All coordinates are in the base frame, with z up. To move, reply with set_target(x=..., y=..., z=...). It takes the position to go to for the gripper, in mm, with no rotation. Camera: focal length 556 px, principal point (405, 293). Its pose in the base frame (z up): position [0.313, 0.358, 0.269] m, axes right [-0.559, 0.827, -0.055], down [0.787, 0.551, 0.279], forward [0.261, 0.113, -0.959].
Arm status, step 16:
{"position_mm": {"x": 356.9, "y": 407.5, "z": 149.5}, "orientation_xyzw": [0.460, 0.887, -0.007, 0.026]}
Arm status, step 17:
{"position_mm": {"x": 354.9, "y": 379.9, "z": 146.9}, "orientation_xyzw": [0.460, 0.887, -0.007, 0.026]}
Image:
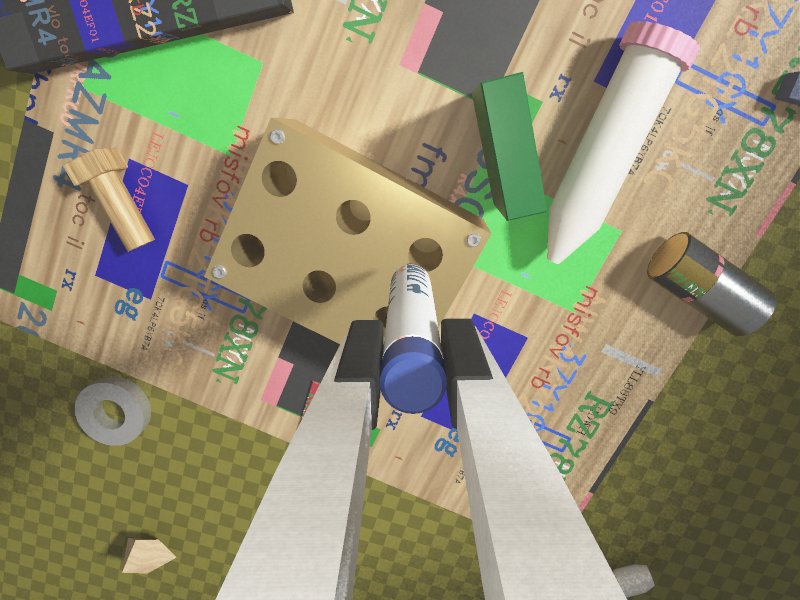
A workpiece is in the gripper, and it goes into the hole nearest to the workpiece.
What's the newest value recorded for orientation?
[0.460, 0.887, -0.007, 0.026]
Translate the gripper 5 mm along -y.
set_target(x=354.9, y=374.9, z=146.9)
